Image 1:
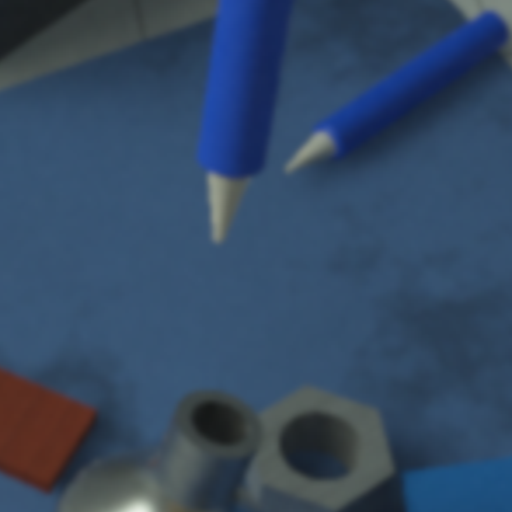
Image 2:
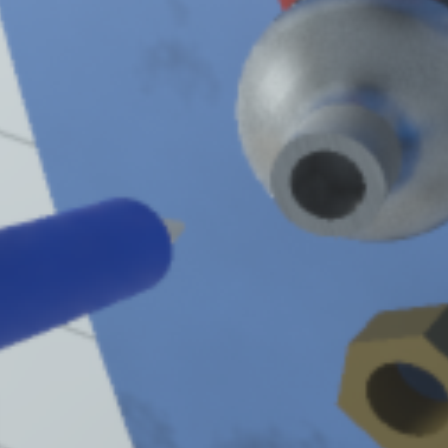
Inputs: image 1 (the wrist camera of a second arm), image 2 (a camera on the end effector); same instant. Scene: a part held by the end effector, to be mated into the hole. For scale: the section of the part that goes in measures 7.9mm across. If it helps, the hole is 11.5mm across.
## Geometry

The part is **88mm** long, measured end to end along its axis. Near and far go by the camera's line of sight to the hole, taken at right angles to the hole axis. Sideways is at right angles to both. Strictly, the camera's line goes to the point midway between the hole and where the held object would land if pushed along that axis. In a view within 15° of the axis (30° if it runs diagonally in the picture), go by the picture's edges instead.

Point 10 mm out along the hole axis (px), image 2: (313, 206)
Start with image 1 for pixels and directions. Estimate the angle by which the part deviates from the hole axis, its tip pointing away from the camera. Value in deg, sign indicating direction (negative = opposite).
-6
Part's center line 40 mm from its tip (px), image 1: (251, 31)
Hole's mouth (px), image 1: (219, 423)
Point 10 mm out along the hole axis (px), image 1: (234, 387)
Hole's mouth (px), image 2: (327, 185)
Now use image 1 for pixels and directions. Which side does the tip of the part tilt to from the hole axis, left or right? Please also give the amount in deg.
Right, 11 deg
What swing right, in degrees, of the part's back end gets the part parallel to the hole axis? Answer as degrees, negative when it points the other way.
11
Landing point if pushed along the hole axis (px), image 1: (157, 395)
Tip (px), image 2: (178, 226)
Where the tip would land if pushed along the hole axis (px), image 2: (257, 136)
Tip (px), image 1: (219, 239)
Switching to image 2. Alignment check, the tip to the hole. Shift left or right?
Right
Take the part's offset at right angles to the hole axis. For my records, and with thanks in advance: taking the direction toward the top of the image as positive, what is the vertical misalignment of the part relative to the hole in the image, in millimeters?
+7.3 mm
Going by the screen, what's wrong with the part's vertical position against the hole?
It's high
